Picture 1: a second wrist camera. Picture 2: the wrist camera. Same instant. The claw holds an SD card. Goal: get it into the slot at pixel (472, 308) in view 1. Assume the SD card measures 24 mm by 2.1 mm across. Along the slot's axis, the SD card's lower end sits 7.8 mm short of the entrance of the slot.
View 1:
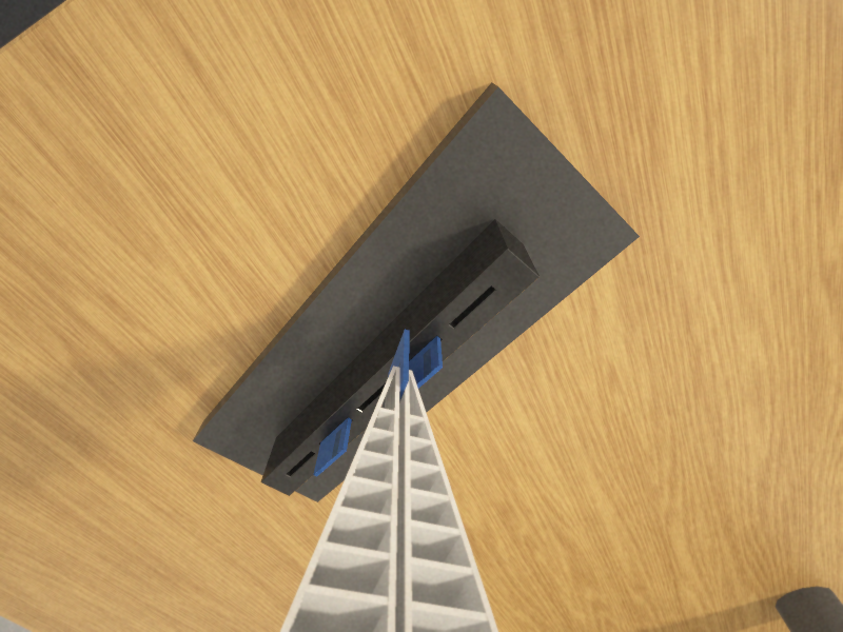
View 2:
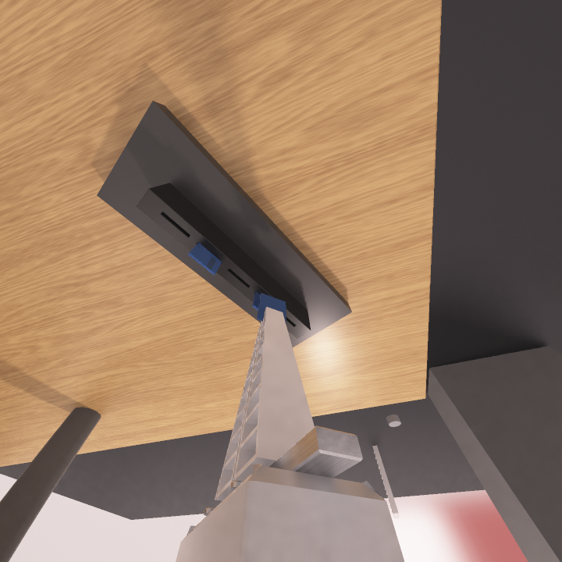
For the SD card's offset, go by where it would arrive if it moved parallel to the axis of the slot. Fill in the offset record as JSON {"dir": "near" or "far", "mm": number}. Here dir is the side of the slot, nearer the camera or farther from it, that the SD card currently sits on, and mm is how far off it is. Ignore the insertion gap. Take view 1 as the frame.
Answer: {"dir": "far", "mm": 14.6}

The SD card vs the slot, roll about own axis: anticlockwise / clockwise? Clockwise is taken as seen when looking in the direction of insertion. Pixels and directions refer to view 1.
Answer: anticlockwise

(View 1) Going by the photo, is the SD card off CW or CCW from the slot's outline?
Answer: It's off 23° CCW.

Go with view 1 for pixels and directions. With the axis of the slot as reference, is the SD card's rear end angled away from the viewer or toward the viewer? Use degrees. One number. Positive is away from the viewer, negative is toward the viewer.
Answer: 0
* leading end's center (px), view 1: (398, 352)
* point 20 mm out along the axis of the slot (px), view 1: (477, 335)
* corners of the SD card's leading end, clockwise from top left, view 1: (404, 328), (409, 330), (392, 373), (388, 372)
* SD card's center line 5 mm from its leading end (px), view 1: (398, 359)
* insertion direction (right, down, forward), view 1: [0.00, -0.53, 0.85]
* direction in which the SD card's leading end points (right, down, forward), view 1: [0.00, -0.53, 0.85]
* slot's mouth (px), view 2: (287, 319)
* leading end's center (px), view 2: (273, 298)
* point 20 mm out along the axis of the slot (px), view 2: (287, 334)
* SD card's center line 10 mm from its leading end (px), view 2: (272, 305)
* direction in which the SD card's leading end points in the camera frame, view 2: [0.00, -0.53, 0.85]
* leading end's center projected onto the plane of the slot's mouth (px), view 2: (273, 293)
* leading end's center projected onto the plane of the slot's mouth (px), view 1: (399, 341)
